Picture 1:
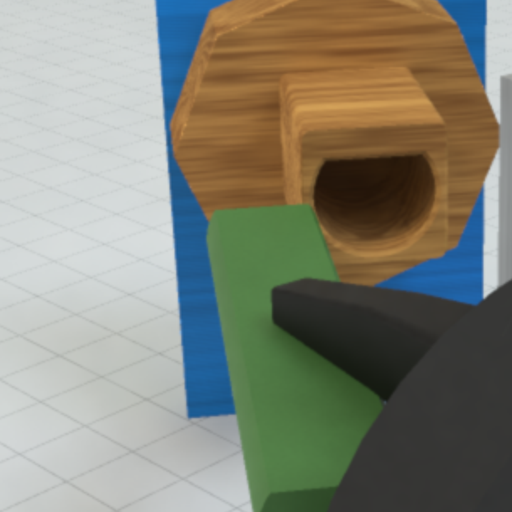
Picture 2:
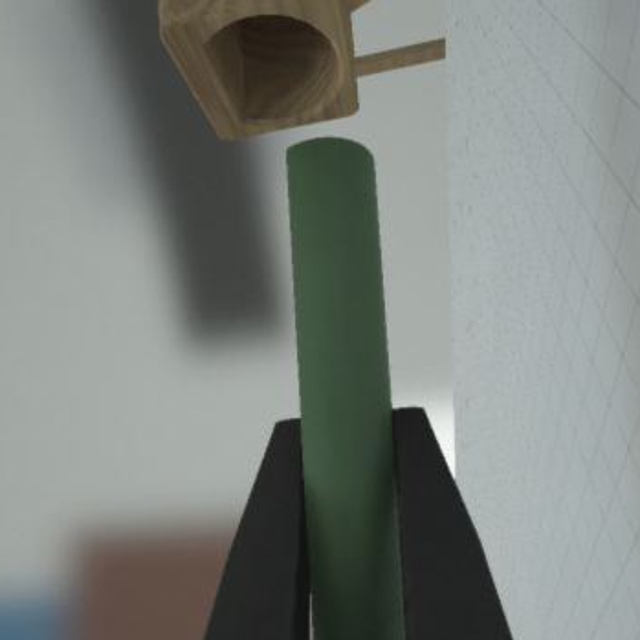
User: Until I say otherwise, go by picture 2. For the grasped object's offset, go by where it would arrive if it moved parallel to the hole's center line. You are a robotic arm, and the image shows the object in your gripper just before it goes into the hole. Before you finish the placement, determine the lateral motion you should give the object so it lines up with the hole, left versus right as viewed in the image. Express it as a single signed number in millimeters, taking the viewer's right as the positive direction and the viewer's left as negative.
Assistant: -8.5 mm
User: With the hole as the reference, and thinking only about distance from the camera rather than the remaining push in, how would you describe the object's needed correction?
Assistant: Closer to the camera
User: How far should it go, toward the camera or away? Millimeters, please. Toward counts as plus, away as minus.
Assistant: +20.0 mm
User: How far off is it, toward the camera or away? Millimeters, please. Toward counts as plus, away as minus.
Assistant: -20.0 mm
